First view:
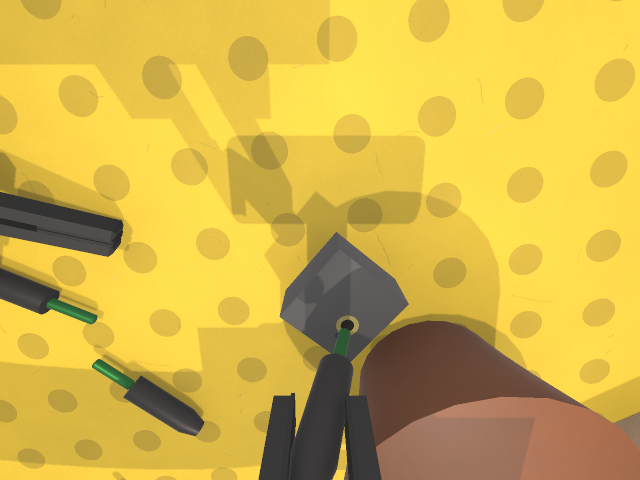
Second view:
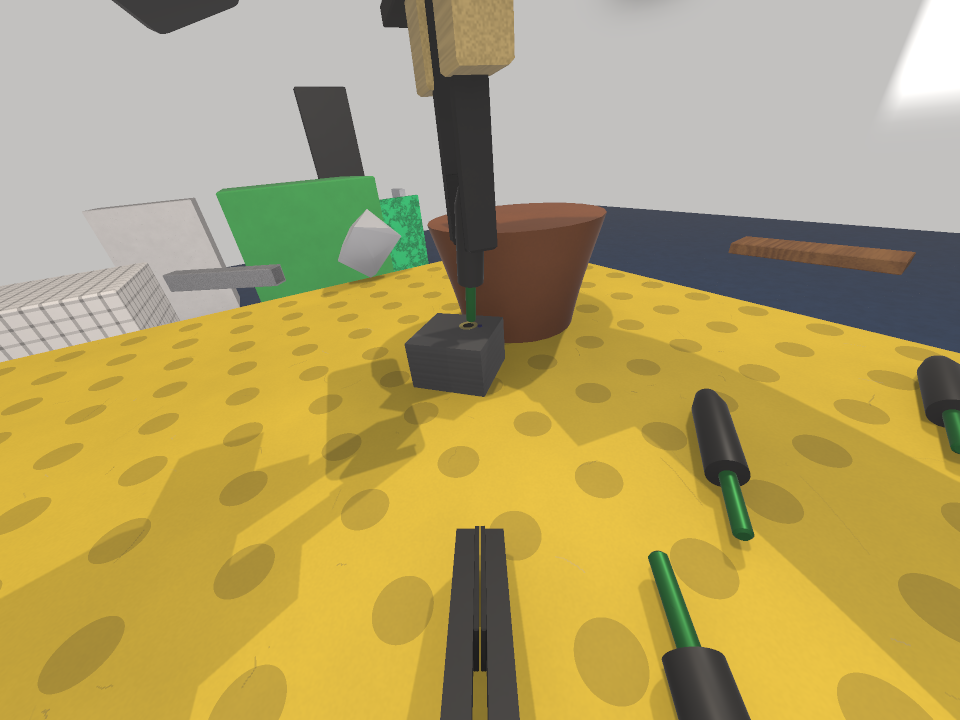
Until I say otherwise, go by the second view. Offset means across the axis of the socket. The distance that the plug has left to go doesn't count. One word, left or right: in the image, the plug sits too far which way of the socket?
right

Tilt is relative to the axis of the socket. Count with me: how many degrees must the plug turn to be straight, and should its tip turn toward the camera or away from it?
12 degrees, toward the camera.

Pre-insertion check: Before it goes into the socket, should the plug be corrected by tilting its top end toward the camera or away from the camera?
Its top end should be tilted 12° away from the camera.

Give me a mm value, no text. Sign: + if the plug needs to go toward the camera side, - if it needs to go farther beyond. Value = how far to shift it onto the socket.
-0.7

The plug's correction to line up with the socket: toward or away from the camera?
Away

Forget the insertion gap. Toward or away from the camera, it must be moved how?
Away from the camera

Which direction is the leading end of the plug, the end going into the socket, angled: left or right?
left

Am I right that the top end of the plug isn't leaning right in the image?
No
